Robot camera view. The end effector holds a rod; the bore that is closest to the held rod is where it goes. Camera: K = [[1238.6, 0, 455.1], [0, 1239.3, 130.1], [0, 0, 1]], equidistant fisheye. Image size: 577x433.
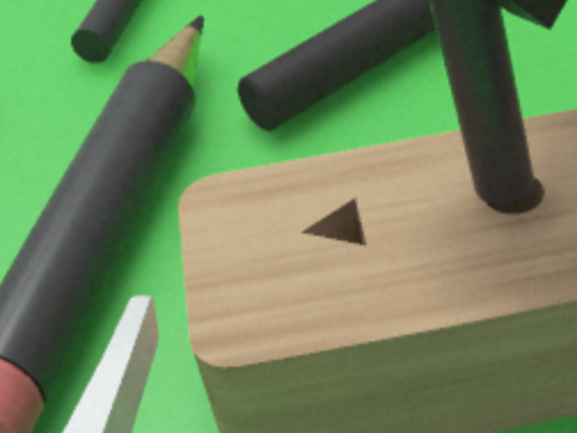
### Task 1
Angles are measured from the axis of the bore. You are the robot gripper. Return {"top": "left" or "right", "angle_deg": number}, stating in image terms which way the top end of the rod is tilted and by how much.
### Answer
{"top": "left", "angle_deg": 7.3}
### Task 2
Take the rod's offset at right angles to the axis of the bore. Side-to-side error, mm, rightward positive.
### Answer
-1.4 mm
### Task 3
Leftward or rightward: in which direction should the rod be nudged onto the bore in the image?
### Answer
Rightward
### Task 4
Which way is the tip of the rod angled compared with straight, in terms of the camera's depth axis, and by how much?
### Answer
Away from the camera, 2.3°
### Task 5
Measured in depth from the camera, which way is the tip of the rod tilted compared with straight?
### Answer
Away from the camera
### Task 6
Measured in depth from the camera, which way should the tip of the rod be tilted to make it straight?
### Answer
Toward the camera
